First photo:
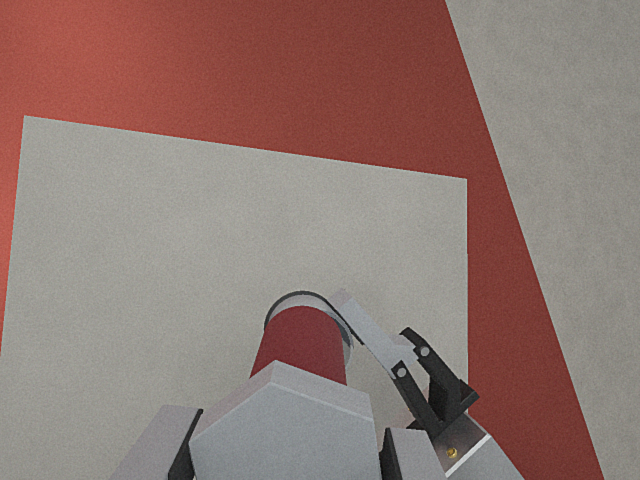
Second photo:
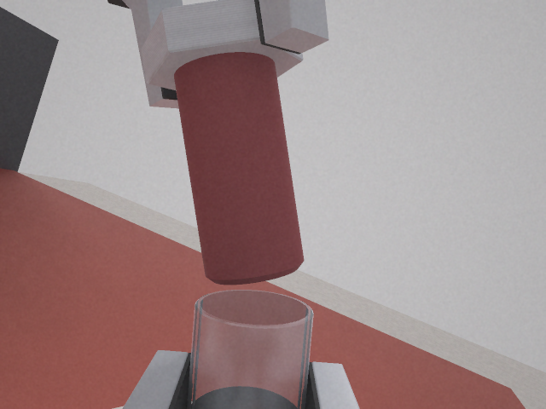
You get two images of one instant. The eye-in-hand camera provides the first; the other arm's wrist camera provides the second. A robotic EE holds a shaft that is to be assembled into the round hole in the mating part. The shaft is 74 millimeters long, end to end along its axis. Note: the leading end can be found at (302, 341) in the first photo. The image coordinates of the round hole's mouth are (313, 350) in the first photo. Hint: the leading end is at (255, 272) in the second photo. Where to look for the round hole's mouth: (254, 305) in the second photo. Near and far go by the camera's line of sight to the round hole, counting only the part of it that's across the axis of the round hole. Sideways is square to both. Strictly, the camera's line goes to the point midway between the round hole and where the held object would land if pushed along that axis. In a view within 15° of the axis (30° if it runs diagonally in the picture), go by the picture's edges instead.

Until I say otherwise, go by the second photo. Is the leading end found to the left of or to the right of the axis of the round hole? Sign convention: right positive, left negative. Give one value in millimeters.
-0.4
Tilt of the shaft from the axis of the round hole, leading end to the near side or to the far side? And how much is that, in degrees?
Near side, 1°
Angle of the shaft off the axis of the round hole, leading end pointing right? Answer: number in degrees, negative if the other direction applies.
+13
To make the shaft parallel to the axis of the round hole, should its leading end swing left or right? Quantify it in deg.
Left, 13°
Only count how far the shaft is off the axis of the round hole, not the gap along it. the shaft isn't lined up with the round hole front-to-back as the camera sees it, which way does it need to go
forward, toward the camera
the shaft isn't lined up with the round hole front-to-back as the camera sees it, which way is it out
back, away from the camera
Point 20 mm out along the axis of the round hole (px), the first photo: (323, 367)
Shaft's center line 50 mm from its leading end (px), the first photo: (294, 417)
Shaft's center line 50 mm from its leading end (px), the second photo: (231, 113)
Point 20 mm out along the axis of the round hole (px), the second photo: (260, 236)
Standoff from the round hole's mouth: 7.6 mm
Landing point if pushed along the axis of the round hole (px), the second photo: (253, 296)
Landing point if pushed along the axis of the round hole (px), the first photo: (299, 335)
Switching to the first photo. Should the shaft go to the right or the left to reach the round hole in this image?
The right
